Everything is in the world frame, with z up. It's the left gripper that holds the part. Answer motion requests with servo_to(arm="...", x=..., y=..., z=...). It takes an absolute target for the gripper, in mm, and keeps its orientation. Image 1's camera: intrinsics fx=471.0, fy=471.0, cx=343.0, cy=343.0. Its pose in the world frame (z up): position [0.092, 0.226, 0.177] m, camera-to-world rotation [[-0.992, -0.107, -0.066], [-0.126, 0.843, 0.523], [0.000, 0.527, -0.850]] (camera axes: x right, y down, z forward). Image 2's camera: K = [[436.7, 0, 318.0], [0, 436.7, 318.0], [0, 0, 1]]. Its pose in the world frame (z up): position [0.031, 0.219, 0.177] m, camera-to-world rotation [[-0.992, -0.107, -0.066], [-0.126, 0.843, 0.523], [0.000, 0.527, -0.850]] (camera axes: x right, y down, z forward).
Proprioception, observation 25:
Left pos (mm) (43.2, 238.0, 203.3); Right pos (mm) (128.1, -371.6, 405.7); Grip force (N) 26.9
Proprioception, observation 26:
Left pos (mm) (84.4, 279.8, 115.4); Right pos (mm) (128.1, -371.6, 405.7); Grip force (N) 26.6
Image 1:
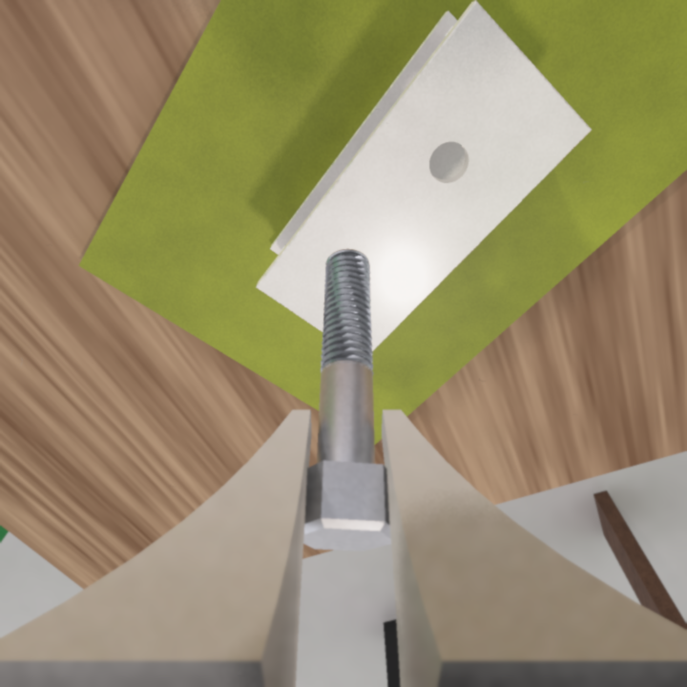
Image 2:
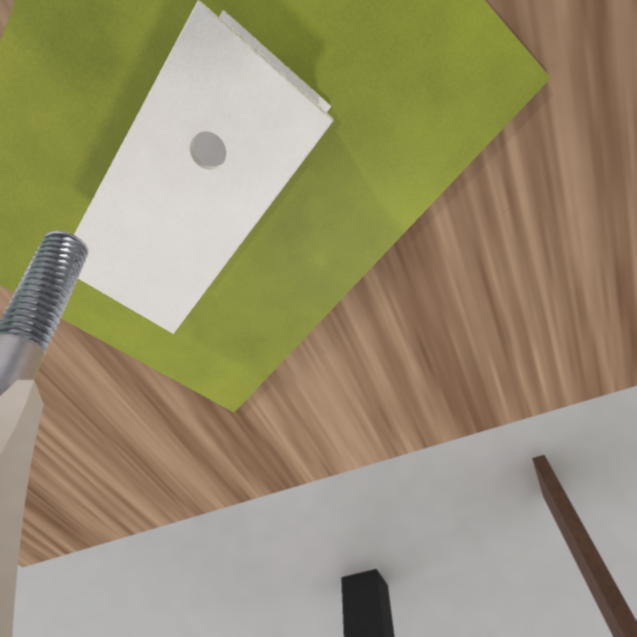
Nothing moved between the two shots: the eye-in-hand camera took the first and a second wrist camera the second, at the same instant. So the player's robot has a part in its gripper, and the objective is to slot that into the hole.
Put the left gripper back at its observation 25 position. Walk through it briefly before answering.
Now at (84.4, 279.8, 115.4)
Move by (-41.2, -41.8, 87.9)
x: 84.4 - 41.2 = 43.2
y: 279.8 - 41.8 = 238.0
z: 115.4 + 87.9 = 203.3
So: servo_to(arm="left", x=43.2, y=238.0, z=203.3)

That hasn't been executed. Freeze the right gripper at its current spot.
servo_to(arm="right", x=128.1, y=-371.6, z=405.7)

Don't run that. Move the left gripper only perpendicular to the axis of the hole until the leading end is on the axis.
servo_to(arm="left", x=58.8, y=262.2, z=115.4)
